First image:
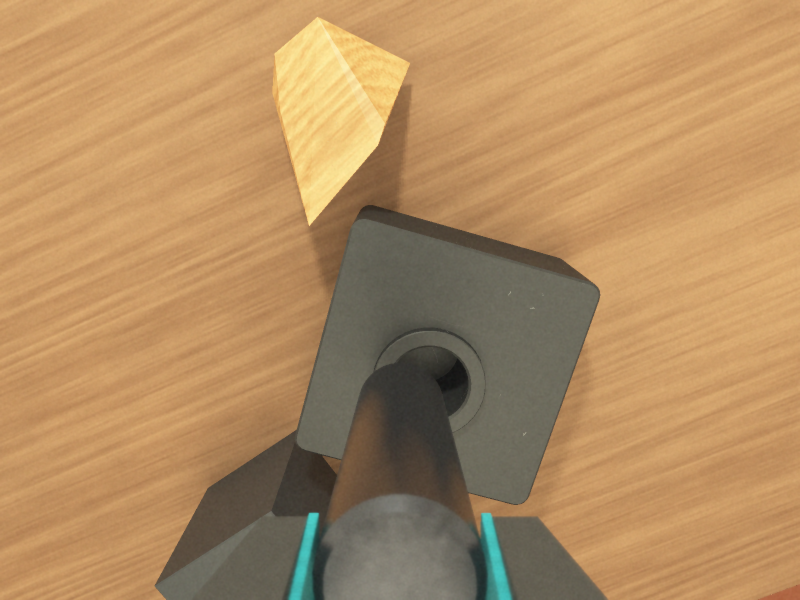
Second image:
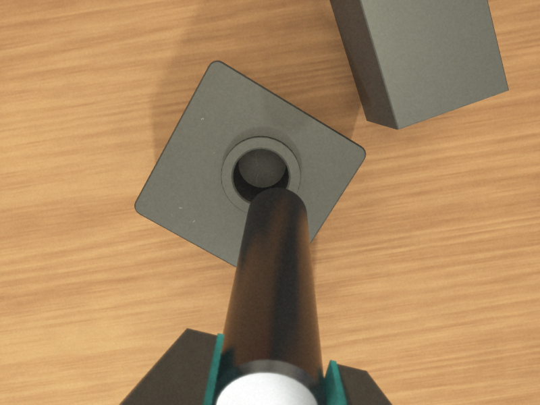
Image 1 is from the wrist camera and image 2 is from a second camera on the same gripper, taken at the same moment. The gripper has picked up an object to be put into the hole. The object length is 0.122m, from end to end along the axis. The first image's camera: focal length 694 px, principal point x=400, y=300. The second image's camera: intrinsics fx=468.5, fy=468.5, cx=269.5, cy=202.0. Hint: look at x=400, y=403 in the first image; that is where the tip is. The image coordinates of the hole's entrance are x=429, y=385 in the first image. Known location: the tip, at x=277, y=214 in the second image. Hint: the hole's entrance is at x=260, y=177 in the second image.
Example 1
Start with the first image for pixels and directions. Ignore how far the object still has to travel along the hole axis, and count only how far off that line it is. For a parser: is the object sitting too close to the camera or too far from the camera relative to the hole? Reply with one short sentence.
It is too close to the camera.
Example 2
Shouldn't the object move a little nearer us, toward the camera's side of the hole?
No
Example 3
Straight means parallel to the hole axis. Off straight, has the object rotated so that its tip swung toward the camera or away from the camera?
Away from the camera
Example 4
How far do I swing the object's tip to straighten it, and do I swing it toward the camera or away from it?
8°, toward the camera
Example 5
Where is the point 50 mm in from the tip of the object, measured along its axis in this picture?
x=400, y=448
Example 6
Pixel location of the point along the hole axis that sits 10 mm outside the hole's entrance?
x=430, y=395
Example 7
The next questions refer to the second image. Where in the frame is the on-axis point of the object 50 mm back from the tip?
x=274, y=265
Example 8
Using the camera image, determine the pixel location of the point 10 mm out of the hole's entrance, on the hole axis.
x=260, y=180
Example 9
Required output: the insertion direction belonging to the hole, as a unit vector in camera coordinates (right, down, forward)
[0.00, -0.23, 0.97]
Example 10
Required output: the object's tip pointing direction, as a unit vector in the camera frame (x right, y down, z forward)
[0.03, -0.36, 0.93]
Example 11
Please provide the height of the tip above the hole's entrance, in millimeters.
39.0 mm
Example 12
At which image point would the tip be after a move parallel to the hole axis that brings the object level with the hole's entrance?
x=276, y=196
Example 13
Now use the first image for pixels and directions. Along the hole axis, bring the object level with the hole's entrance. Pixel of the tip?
x=400, y=365
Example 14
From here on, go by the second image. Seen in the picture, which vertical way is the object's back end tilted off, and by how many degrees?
Down, 8°
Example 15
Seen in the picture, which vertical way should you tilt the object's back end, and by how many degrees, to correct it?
Up, 8°
